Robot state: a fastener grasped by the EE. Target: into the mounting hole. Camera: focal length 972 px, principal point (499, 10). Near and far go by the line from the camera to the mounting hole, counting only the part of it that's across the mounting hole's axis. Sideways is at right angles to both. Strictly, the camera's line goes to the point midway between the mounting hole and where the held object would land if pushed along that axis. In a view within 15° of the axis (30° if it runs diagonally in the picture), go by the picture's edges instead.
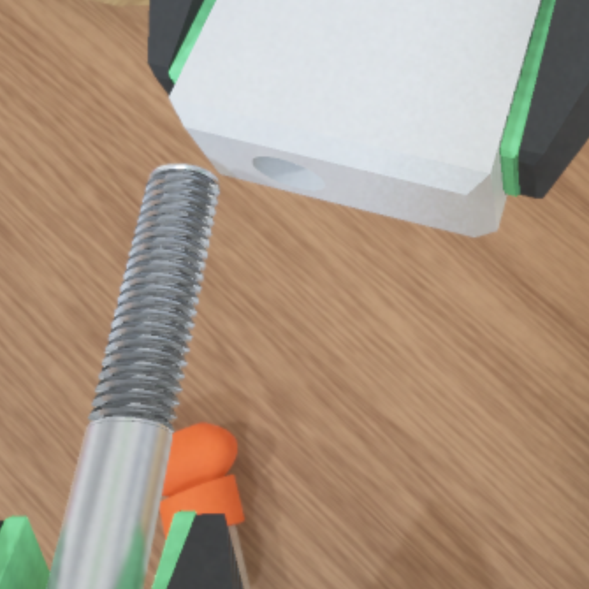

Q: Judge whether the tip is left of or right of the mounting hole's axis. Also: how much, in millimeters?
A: 10 mm left

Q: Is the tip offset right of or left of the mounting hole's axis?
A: left

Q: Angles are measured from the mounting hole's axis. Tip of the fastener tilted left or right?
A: Left

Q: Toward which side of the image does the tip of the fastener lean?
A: Left

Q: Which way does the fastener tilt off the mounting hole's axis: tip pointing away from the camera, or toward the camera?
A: away

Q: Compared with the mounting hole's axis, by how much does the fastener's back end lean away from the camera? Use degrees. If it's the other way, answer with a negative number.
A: -15.9

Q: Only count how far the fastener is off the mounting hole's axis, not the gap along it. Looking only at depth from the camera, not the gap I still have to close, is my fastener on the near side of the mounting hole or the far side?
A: It's on the far side.

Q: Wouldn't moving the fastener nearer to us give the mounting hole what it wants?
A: Yes

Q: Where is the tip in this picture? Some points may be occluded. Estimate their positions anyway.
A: (185, 181)

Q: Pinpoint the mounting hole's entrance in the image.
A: (288, 173)

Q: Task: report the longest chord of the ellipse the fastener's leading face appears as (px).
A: 72

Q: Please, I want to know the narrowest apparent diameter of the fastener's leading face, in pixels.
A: 36

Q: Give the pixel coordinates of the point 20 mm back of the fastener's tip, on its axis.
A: (146, 358)

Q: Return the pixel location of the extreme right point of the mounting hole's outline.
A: (324, 187)

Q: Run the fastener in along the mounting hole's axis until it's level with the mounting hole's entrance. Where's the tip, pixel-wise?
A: (196, 157)

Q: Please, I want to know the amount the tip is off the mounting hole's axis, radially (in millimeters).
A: 12
